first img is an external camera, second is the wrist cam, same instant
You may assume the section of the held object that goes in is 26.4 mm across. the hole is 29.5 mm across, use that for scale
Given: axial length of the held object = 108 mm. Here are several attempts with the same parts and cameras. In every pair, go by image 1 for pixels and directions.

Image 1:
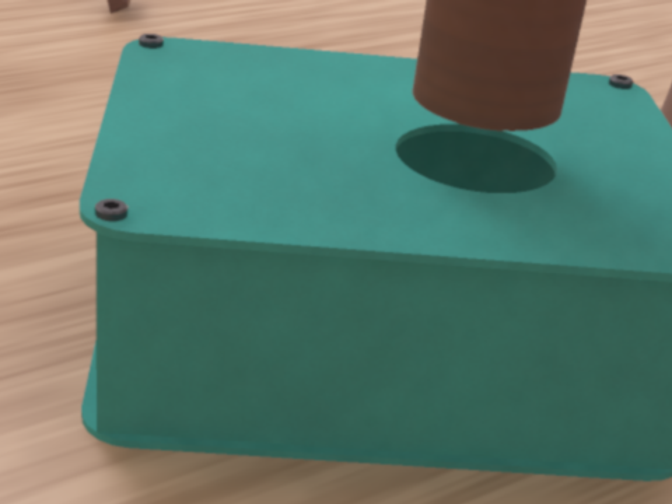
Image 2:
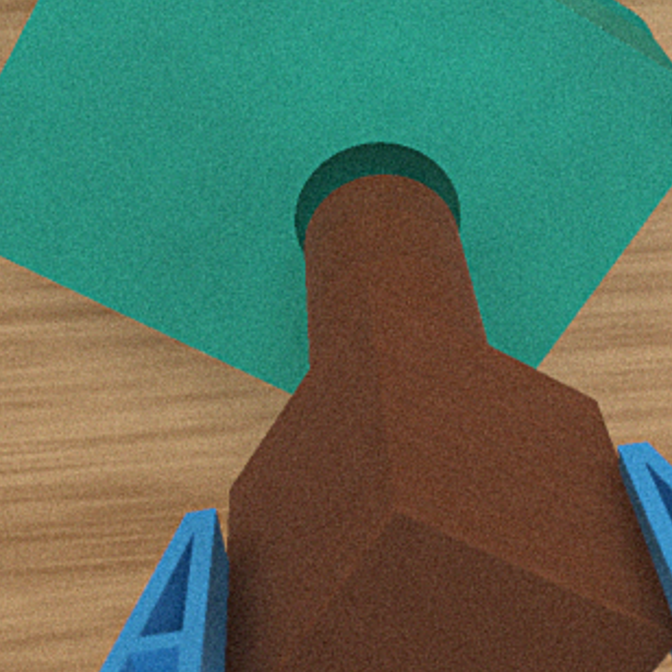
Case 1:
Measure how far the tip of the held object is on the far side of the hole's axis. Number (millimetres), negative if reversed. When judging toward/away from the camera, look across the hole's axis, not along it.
0.0
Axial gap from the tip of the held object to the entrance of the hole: 10.7 mm

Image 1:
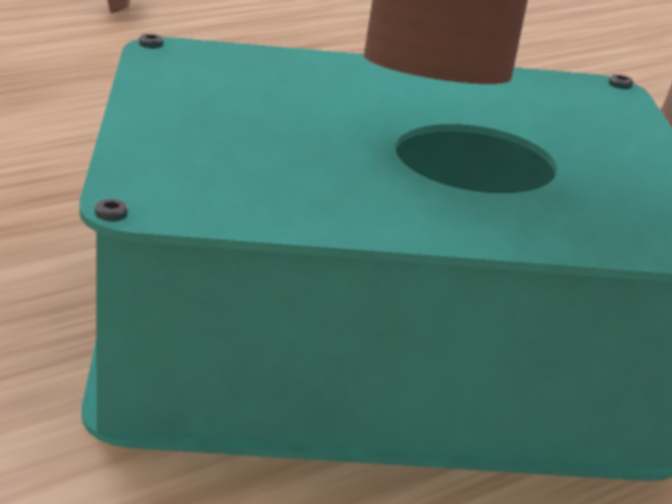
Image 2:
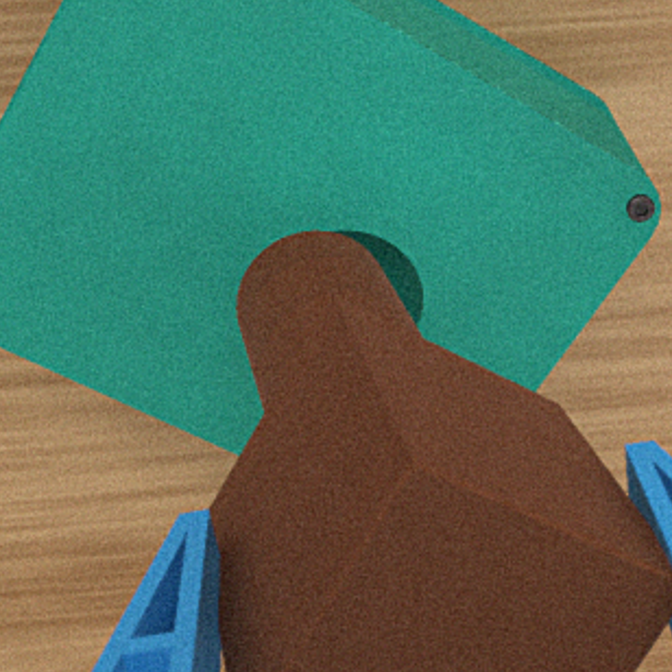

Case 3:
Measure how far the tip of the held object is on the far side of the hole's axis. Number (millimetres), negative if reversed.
1.9
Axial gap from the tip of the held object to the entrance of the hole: 14.7 mm

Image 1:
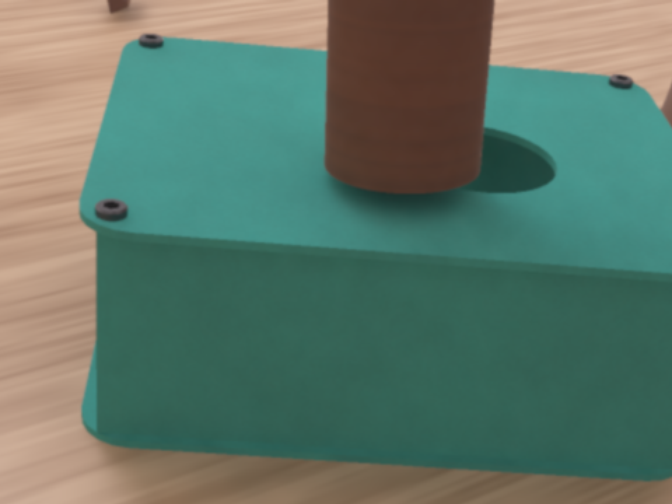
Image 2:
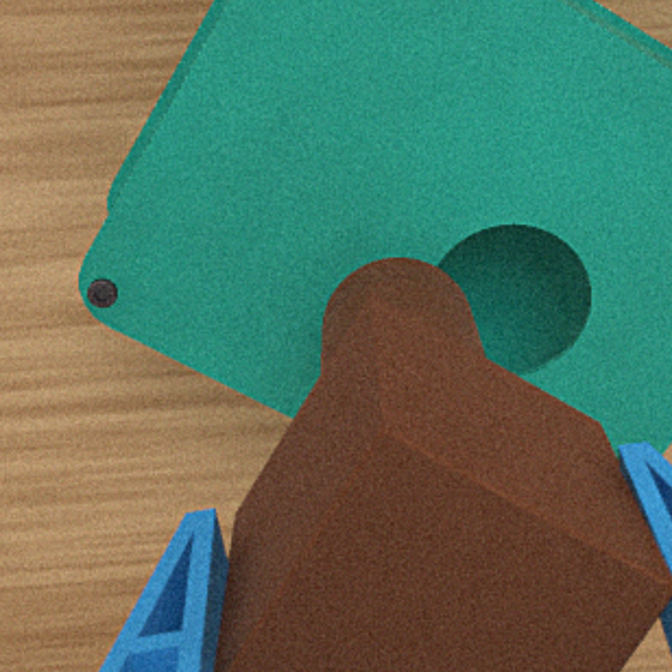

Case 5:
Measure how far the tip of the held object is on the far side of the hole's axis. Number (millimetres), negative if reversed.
-15.7
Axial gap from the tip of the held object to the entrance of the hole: 3.0 mm

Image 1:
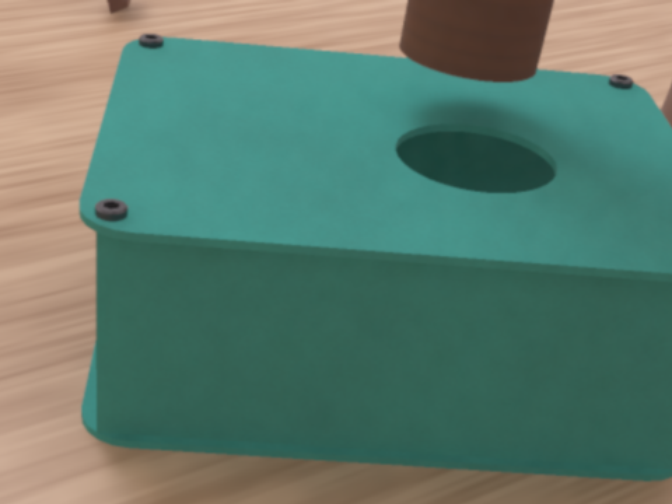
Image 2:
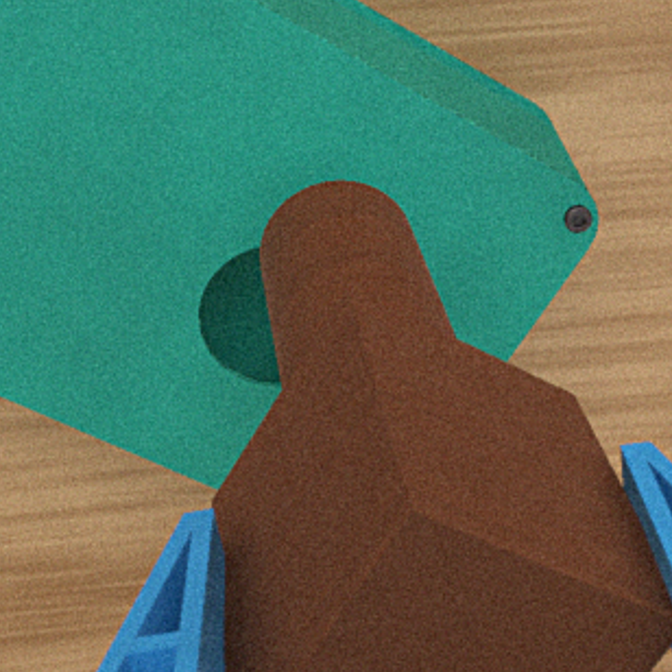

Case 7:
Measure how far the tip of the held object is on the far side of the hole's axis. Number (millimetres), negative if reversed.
20.0
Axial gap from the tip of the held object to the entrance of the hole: 10.9 mm

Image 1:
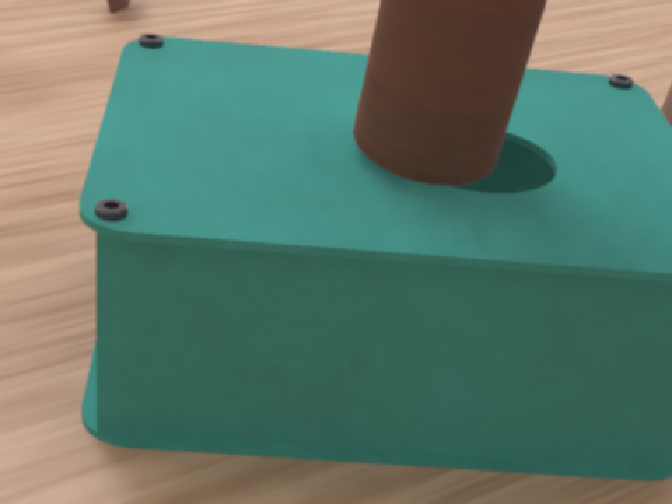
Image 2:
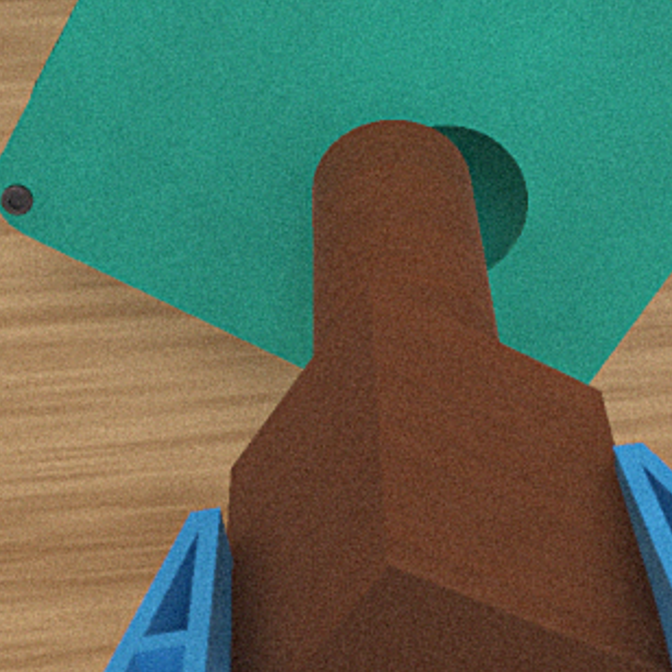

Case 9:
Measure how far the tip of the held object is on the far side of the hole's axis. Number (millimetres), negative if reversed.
-2.5
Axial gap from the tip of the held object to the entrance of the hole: 2.2 mm
